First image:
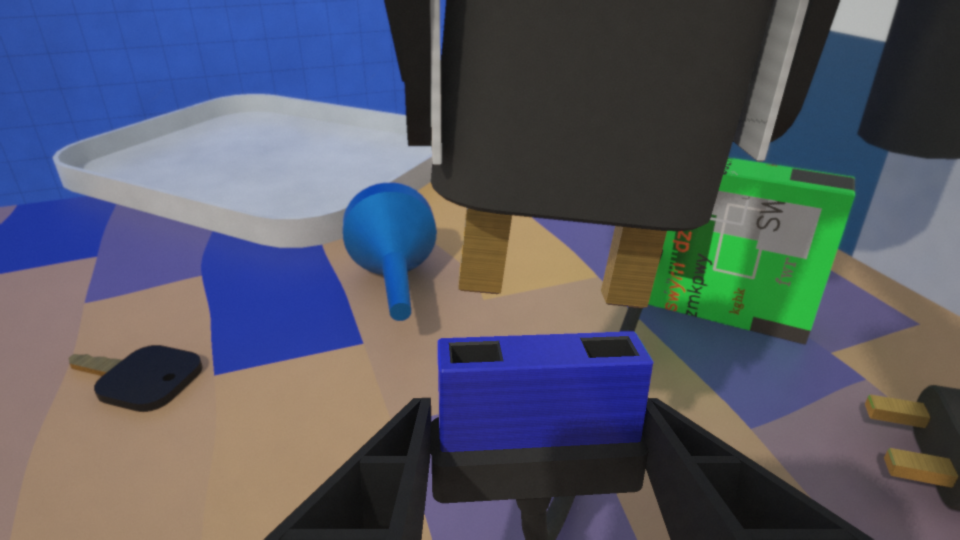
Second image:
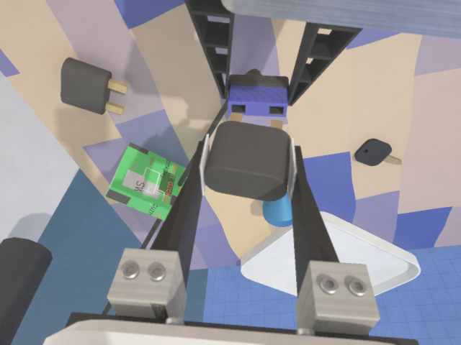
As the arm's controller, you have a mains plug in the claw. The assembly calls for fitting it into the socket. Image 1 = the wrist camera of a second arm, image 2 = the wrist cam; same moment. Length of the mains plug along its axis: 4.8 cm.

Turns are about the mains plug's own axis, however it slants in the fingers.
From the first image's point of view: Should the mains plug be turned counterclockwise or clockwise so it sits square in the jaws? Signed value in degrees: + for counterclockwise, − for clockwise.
+4
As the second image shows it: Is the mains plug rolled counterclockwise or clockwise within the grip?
Clockwise
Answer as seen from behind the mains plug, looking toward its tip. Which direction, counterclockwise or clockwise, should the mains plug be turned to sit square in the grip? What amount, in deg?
Counterclockwise, 4°
